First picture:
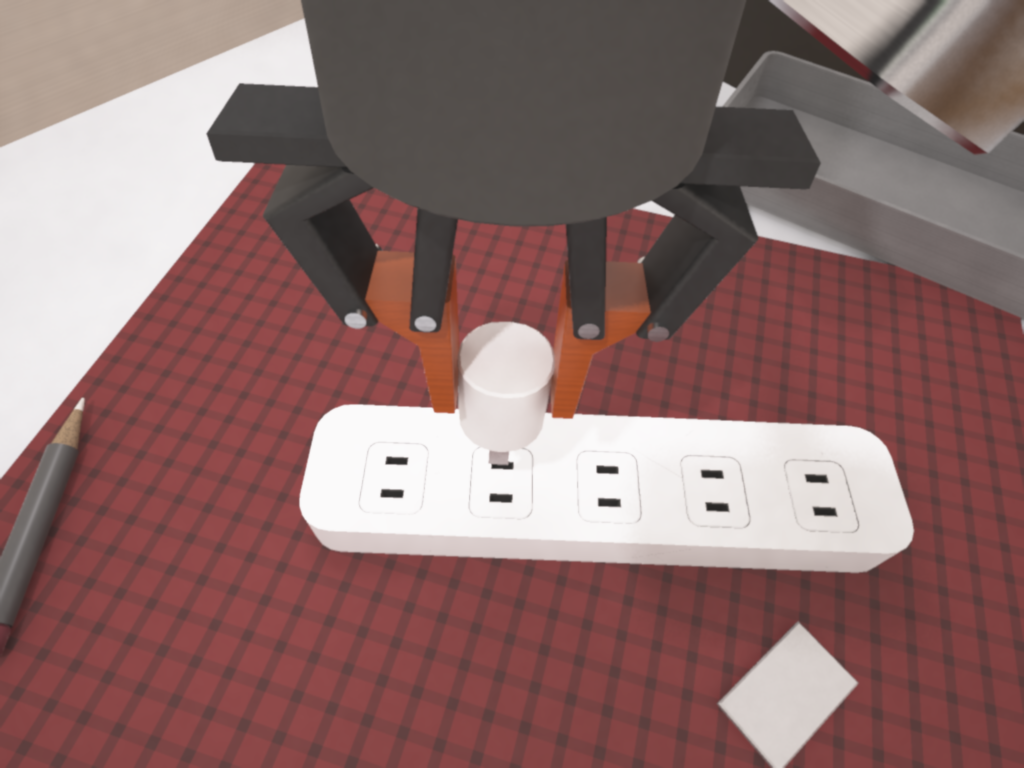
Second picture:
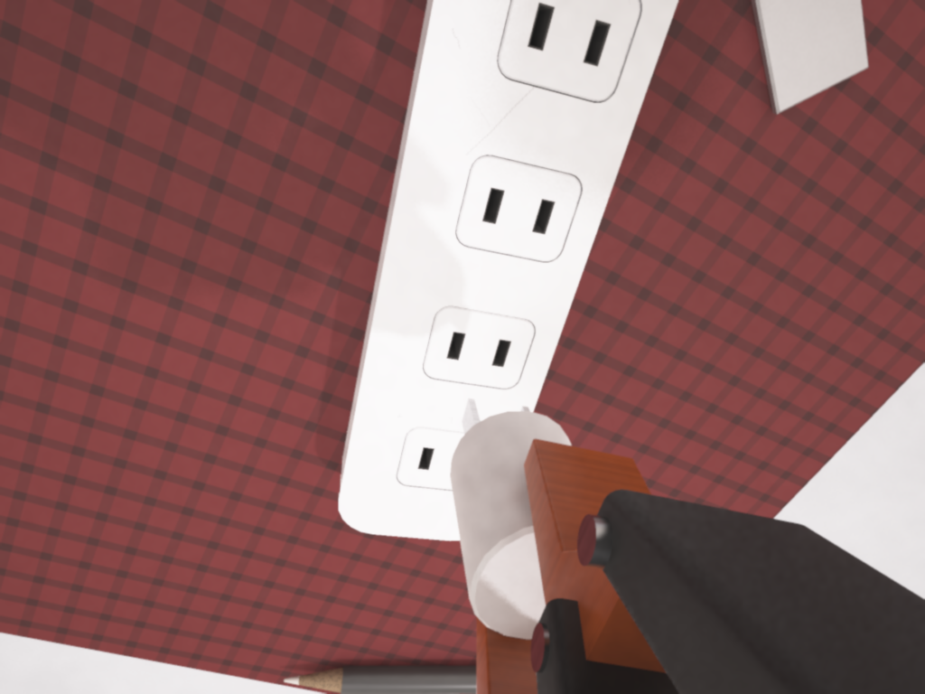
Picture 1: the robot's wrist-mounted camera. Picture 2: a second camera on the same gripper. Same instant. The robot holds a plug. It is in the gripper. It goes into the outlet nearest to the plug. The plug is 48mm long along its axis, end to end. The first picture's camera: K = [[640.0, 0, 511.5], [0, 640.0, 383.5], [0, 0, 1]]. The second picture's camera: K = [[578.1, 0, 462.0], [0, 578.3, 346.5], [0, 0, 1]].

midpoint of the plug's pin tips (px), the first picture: (498, 444)
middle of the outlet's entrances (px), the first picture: (501, 481)
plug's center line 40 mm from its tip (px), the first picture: (505, 374)
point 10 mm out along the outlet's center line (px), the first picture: (502, 469)
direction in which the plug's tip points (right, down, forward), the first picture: [-0.06, 0.55, 0.83]
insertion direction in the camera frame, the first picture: [-0.03, 0.55, 0.84]
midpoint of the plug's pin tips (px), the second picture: (494, 413)
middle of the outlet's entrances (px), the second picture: (478, 349)
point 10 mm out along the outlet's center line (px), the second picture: (484, 368)
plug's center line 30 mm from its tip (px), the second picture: (523, 504)
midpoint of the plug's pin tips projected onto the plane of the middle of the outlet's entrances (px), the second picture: (477, 354)
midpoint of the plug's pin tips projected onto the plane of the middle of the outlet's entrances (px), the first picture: (497, 481)

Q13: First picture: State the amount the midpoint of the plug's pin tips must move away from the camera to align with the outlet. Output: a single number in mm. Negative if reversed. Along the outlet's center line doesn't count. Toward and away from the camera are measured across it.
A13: 0

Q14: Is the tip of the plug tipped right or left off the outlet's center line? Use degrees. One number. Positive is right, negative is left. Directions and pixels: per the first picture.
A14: -1

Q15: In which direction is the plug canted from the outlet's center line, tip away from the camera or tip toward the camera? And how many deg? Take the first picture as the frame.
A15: 0°

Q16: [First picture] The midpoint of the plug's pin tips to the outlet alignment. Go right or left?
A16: right

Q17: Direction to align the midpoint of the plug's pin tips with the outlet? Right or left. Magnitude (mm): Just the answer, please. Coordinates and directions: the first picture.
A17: right, 1 mm
